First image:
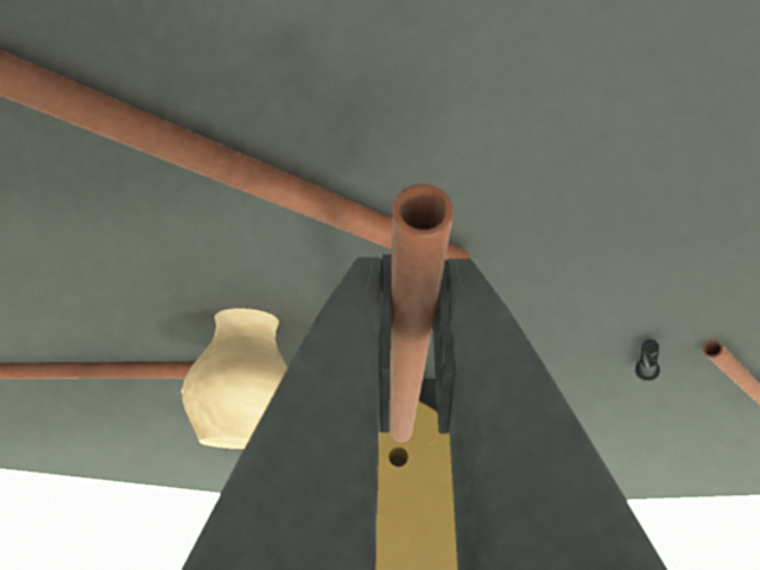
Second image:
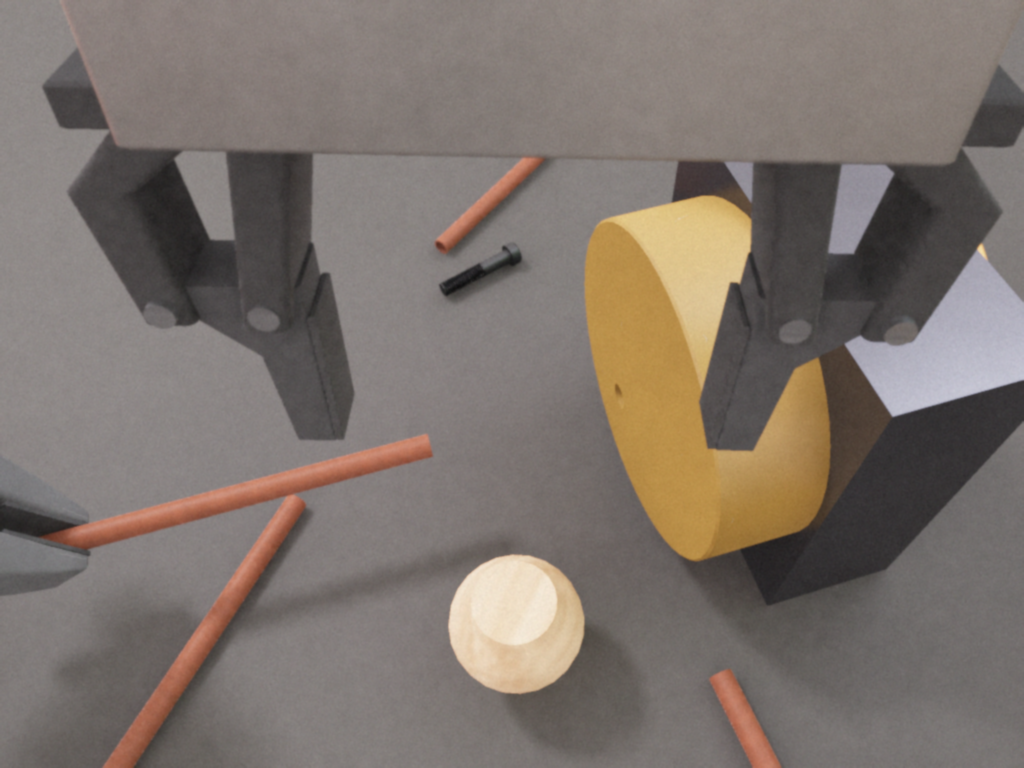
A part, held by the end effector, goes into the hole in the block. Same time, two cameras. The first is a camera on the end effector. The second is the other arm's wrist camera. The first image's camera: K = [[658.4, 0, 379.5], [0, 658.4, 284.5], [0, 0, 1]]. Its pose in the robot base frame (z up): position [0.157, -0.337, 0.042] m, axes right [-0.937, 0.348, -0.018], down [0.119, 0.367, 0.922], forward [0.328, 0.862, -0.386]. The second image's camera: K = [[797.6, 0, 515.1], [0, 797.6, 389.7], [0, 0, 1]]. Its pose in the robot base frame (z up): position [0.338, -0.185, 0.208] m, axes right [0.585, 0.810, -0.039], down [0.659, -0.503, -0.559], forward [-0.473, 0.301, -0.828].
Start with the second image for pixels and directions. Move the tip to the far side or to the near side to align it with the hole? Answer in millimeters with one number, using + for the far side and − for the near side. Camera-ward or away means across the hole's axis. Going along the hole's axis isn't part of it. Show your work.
Tip at (430, 445), hole at (619, 395)
Gap along the axis ≈ 59.4 mm
Pushed straight in, it lands at (619, 394)
Its miss has a component of 0.5 px to the near side
Scale that way ≈ 0.81 px/mm
Offset = 0.5 / 0.81 = 0.6 mm
So: 0.6
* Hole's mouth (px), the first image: (398, 456)
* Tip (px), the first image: (401, 431)
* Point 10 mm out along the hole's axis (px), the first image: (398, 453)
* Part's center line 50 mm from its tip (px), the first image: (404, 393)
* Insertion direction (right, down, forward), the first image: [0.01, 0.39, 0.92]
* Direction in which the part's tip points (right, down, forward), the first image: [0.01, 0.39, 0.92]
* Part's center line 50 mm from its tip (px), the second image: (261, 490)
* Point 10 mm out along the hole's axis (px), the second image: (588, 404)
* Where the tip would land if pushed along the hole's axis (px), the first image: (398, 458)
